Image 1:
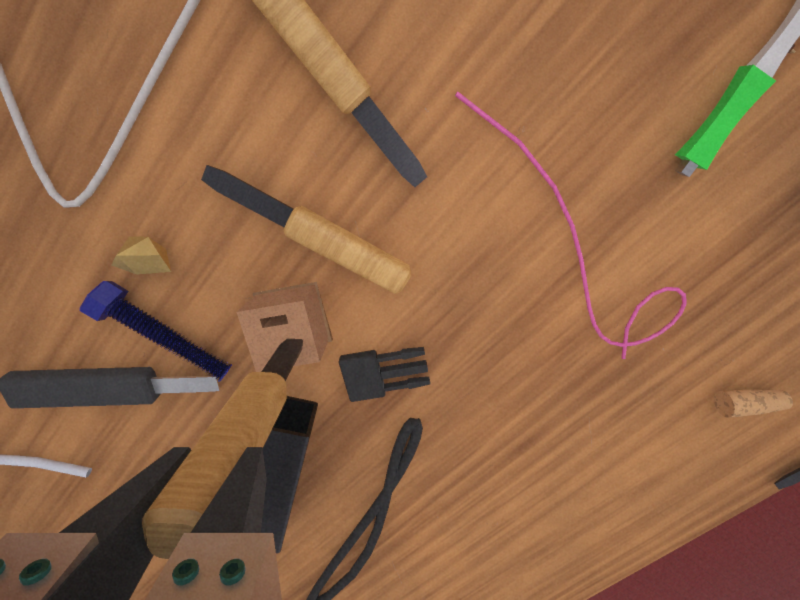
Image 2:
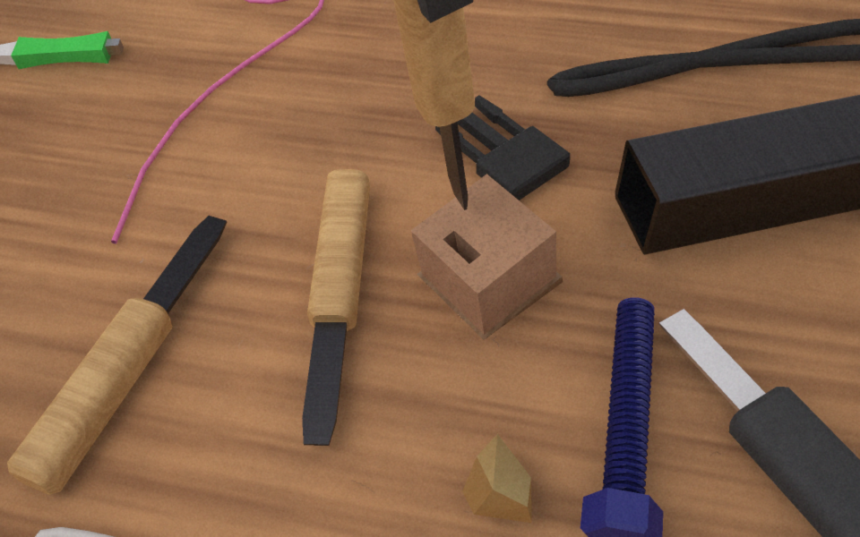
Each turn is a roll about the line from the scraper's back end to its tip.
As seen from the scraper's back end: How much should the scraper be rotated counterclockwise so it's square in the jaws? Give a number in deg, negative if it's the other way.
4
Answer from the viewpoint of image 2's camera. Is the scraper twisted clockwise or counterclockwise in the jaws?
clockwise
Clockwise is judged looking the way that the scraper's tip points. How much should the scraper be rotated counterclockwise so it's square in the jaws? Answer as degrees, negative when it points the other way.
4
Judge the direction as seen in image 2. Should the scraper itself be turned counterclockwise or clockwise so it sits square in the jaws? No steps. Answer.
counterclockwise
